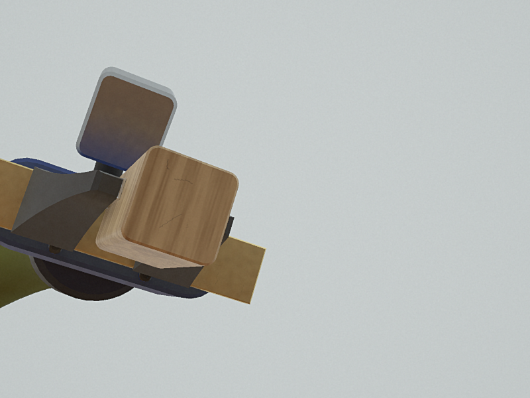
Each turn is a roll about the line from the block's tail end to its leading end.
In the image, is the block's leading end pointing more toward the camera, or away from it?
Toward
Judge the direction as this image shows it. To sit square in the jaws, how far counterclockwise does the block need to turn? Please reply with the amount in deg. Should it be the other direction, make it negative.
0
